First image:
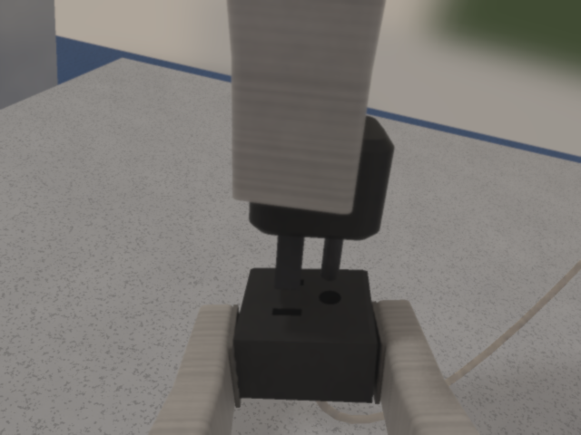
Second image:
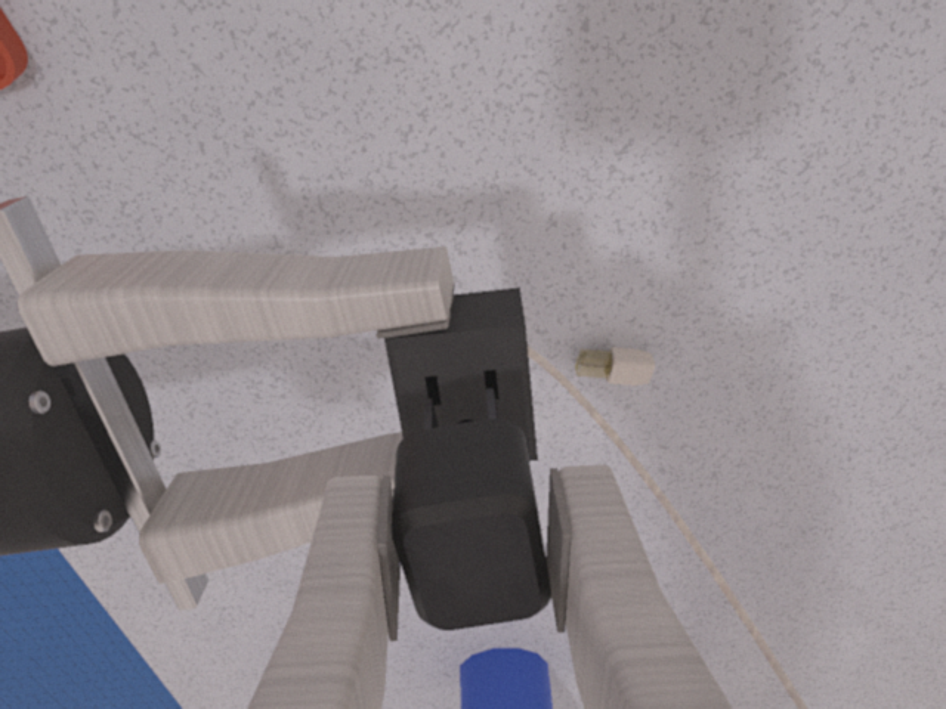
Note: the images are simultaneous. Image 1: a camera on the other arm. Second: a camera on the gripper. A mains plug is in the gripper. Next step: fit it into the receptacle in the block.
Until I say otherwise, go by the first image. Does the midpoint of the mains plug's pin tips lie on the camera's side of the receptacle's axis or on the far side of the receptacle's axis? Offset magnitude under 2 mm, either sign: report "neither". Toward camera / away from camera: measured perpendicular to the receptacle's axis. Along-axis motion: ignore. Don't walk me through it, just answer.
neither

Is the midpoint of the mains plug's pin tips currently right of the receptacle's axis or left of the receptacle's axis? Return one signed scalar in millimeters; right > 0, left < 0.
-0.2

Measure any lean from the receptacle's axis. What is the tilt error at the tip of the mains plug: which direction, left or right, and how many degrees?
Left, 5.4°

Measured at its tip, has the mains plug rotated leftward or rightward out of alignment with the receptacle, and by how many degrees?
Leftward, 5.4°

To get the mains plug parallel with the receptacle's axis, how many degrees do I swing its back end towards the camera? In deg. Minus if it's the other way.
1.5

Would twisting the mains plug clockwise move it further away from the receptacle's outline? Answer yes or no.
No

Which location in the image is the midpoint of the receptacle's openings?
(307, 296)

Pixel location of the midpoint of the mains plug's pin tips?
(306, 275)

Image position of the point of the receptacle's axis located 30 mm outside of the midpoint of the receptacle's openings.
(306, 196)

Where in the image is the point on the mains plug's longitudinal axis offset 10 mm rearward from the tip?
(310, 242)

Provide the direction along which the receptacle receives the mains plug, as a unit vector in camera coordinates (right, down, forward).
[0.03, 0.88, 0.48]

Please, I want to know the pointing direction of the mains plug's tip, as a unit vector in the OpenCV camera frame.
[-0.07, 0.89, 0.46]

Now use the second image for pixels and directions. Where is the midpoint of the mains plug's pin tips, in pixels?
(465, 424)

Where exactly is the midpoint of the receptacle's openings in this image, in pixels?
(465, 408)

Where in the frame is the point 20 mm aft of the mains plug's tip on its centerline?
(469, 489)

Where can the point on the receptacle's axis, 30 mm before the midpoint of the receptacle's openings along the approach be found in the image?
(464, 494)

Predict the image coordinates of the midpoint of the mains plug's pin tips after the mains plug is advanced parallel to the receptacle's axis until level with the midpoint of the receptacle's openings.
(466, 407)

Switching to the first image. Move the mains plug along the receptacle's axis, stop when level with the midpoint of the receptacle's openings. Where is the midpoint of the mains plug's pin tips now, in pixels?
(307, 296)
